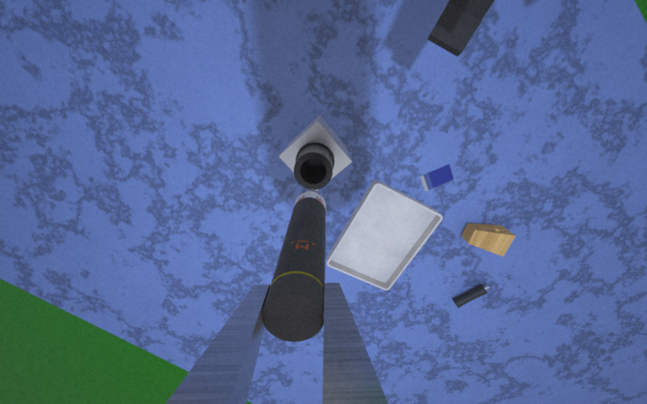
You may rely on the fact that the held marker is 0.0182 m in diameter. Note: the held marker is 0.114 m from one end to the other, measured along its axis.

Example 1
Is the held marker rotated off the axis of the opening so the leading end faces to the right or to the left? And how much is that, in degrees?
0°
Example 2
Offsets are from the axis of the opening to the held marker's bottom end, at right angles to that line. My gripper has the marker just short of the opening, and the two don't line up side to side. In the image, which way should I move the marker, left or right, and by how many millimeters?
Left, 1.9 mm
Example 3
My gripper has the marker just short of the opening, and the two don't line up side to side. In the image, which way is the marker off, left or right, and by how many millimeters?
Right, 1.9 mm
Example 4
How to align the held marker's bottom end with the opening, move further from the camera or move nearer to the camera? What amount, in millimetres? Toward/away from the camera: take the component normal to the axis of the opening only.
10.4 mm nearer
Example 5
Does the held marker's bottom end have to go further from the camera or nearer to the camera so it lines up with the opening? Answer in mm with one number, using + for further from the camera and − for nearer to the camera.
-10.4
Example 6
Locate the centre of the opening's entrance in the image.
(313, 171)
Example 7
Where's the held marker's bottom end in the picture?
(313, 188)
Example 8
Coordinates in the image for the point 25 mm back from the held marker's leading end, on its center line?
(310, 202)
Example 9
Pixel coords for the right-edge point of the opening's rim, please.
(326, 174)
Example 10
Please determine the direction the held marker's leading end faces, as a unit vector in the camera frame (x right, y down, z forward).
[-0.01, -0.39, 0.92]
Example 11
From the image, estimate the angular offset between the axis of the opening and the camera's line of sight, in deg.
16
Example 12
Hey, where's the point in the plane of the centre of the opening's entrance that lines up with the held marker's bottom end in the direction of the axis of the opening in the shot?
(313, 185)
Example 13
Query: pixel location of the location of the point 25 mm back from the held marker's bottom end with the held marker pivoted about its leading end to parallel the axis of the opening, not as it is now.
(310, 202)
